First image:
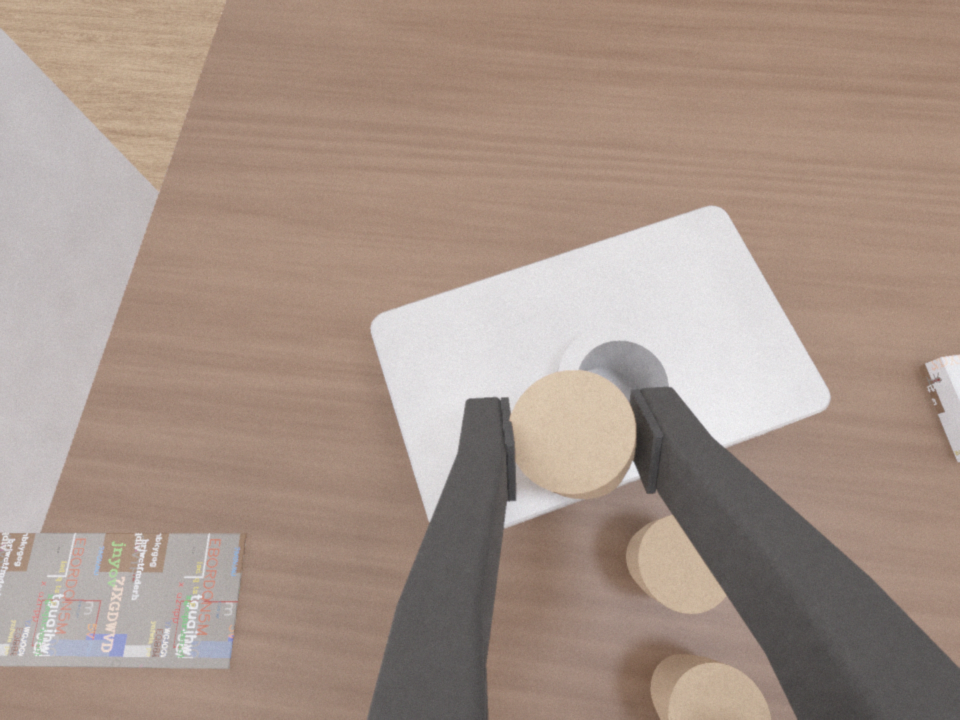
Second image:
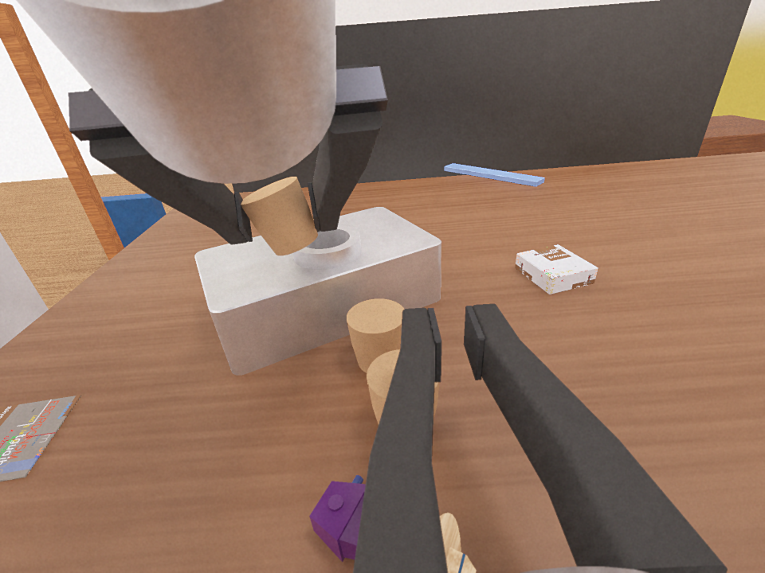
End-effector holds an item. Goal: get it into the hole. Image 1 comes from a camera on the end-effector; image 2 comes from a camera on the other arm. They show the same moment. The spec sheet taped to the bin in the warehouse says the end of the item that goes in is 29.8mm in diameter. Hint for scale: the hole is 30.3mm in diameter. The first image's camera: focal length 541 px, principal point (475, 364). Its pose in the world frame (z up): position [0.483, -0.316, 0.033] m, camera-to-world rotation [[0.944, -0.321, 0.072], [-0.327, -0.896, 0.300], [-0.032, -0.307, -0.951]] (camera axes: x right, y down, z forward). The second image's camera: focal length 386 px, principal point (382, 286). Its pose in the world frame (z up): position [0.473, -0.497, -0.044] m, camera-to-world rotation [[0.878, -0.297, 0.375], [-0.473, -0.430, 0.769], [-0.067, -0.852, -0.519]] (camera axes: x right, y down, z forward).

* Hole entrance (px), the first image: (622, 383)
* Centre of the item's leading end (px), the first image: (586, 455)
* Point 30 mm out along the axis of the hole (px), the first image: (647, 353)
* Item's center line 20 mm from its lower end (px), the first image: (576, 440)
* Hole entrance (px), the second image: (325, 238)
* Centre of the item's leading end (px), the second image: (296, 243)
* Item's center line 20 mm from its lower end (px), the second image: (279, 210)
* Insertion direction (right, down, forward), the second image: [0.07, 0.85, 0.52]
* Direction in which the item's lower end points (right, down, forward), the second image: [0.35, 0.81, 0.47]
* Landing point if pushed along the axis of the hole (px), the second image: (299, 259)
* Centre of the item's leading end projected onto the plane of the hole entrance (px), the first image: (581, 460)
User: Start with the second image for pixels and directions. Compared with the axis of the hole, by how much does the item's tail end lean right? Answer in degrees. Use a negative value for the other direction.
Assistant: -16
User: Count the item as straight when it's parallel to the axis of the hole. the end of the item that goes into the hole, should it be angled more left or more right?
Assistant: left
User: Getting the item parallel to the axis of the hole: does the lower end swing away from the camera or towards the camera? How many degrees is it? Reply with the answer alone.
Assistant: 5° away
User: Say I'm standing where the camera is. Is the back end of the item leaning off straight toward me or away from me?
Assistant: Away
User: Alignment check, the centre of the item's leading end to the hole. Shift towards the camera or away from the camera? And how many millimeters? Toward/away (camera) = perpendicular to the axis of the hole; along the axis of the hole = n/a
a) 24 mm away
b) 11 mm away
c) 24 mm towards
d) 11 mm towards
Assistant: a
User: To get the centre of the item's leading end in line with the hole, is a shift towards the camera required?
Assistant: No
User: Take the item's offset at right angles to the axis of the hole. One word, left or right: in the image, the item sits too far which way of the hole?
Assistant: left
